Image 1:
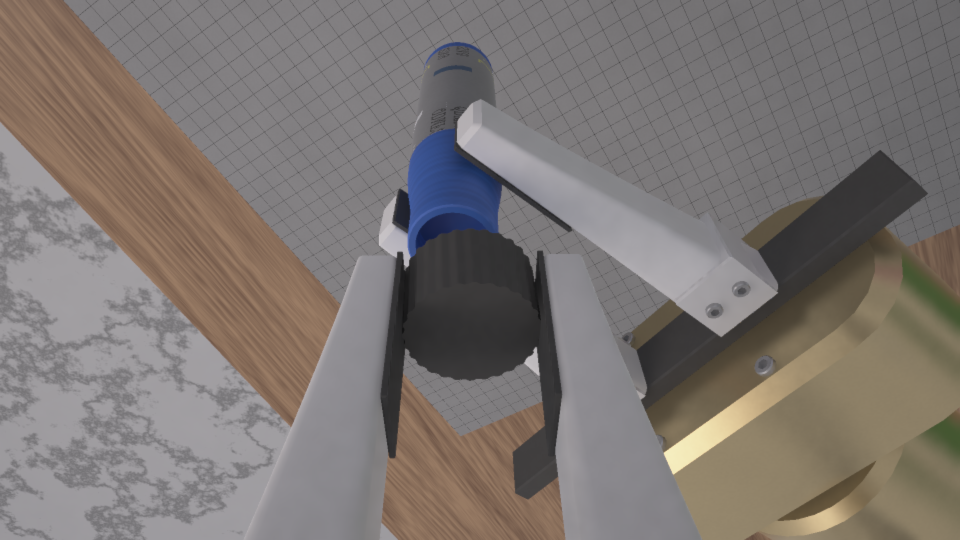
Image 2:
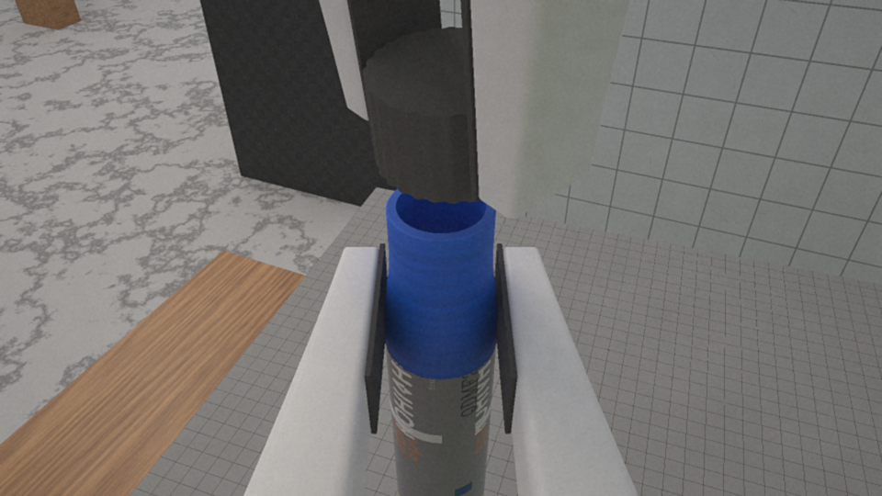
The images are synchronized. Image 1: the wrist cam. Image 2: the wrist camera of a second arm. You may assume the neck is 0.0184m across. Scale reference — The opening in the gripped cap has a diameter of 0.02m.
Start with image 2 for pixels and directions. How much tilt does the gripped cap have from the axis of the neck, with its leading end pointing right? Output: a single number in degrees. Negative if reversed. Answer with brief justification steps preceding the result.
Leading end at (453, 151)
10 mm back along its center line: (451, 93)
If it were straight, that would be at (454, 90)
The difference has a component of 3.5 px left
At about 7.09 px/mm, that's 3.5 / 7.09 = 0.5 mm
Its rear end leans asin(0.5 / 10) = 3° that way, so its leading end points right
So: +3

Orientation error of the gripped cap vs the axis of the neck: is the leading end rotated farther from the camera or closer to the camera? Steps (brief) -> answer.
If it were straight, the gripped cap would be seen about 59° from end-on
It's seen about 54° from end-on
Its rear end leans 59 - 54 = 5° closer to the camera, so its leading end points farther from the camera
So: Farther

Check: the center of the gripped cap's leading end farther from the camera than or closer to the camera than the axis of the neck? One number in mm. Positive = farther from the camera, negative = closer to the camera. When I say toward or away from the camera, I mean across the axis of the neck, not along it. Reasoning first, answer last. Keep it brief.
Image 2: leading end at (453, 151), neck at (440, 205)
Image 1: leading end at (468, 279), neck at (453, 245)
Let g be the gap along the axis, d the offset away from image 2's camera, and s the offset to the right in image 2
s ≈ 2.0 mm
In image 2 it looks 8.1 mm out along the axis: 0.81 g + 0.59 d - 0.01 s = 8.1
In image 1 it looks 6.3 mm out along the axis: 0.55 g - 0.5 d - 0.67 s = 6.3
Solving: g = 11.7 mm, d = -2.4 mm
So: -2.4
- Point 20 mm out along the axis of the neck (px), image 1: (451, 307)
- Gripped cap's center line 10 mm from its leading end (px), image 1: (471, 317)
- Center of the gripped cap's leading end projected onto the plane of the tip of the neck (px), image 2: (452, 213)
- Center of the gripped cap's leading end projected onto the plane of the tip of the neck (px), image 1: (468, 245)

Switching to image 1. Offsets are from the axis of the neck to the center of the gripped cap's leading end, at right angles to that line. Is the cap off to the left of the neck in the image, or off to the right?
It's off to the right.

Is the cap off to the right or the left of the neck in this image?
The right
